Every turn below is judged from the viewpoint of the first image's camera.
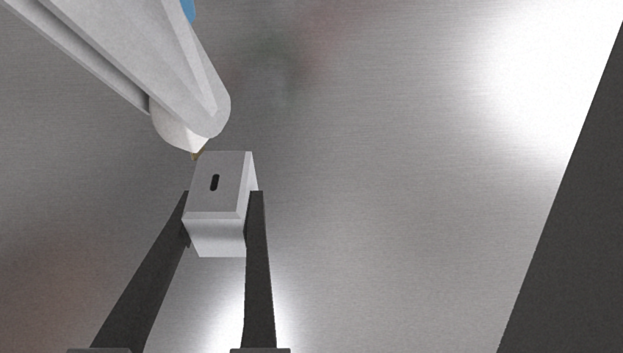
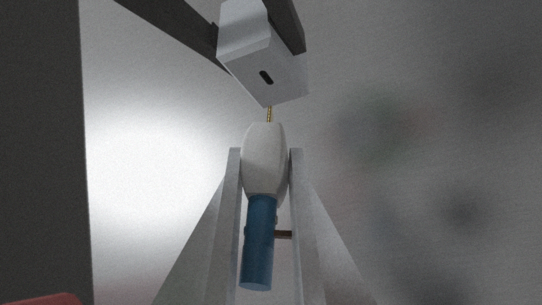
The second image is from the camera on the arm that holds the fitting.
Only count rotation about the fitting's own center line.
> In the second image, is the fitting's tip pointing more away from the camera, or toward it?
away
